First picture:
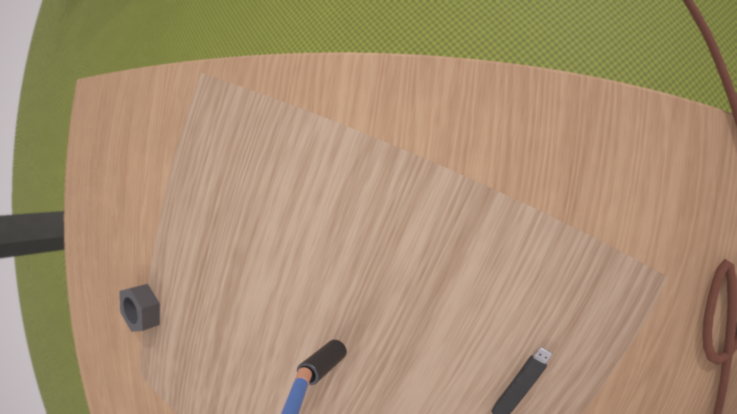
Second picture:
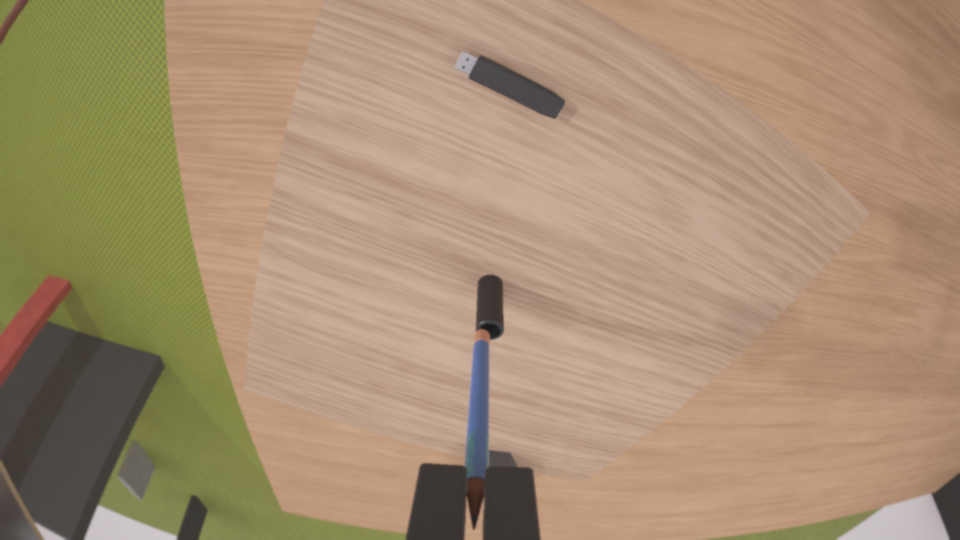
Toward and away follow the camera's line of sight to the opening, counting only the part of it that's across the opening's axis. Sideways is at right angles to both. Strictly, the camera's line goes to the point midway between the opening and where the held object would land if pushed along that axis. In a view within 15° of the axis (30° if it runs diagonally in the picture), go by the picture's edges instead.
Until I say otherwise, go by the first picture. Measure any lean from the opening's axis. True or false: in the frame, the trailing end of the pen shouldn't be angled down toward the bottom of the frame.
True
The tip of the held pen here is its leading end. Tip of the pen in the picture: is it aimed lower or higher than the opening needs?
higher
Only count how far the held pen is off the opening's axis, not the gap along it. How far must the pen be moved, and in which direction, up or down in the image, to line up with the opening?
1.4 mm down
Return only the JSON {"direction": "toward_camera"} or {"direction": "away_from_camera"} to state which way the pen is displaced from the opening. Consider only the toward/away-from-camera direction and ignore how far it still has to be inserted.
{"direction": "toward_camera"}
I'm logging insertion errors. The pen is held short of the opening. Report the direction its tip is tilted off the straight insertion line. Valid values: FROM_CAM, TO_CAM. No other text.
FROM_CAM
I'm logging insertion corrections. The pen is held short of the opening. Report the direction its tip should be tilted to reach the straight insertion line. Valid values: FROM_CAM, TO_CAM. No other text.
TO_CAM
